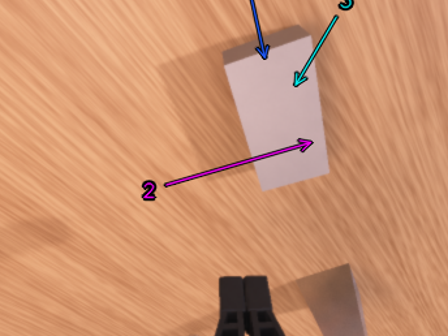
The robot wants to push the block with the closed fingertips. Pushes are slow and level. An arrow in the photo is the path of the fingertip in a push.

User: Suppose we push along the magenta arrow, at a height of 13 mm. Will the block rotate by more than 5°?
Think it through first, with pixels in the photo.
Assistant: The push goes from [166, 185] to [310, 142].
In the photo, it goes mostly right.
The center of mass is at [278, 115].
The push's line passes below the center of mass.
Pushing right, below the center of mass, turns it counterclockwise.
Answer: Yes
